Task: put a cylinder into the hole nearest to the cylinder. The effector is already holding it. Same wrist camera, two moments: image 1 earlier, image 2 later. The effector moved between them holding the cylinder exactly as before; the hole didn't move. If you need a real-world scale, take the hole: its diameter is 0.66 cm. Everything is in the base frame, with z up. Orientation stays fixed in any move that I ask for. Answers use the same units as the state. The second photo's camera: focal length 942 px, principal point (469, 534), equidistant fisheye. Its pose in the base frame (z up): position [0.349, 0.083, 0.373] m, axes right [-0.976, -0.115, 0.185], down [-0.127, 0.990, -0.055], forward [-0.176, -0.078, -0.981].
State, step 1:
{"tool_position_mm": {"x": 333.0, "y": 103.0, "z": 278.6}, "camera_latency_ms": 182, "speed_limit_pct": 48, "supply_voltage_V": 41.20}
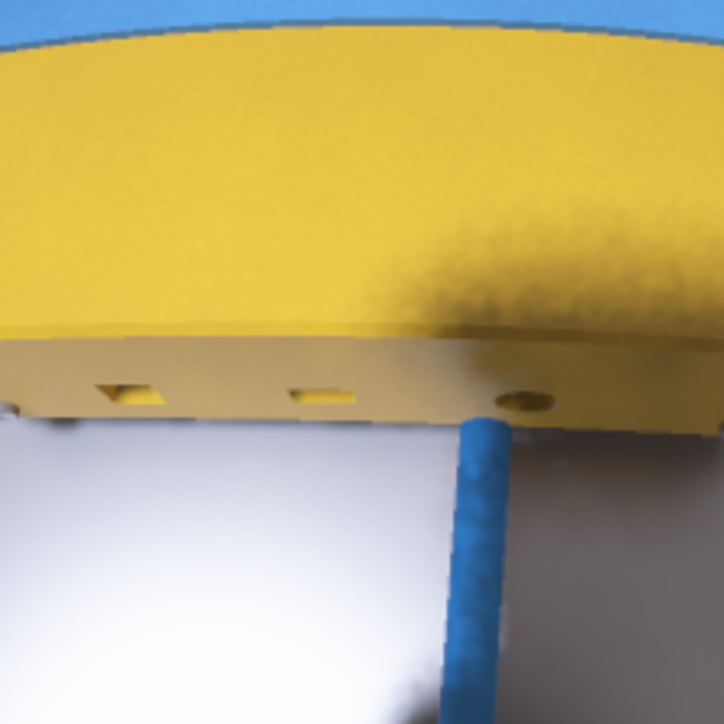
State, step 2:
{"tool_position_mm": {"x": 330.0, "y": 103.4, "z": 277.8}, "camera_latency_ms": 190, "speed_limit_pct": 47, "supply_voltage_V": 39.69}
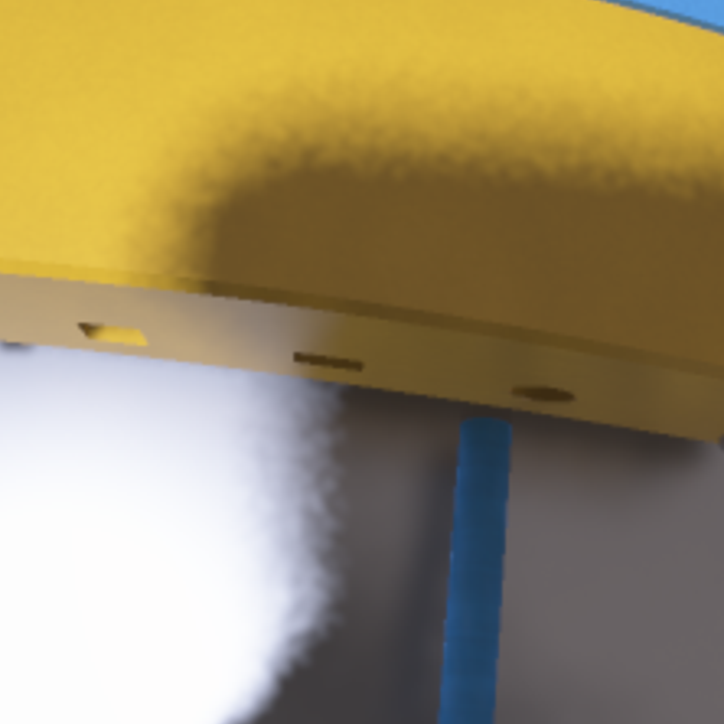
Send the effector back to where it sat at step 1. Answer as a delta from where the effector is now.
{"x": 3.0, "y": -0.4, "z": 0.8}

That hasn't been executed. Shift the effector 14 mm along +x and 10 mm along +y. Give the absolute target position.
{"x": 344.0, "y": 113.4, "z": 277.8}

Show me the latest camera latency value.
190 ms
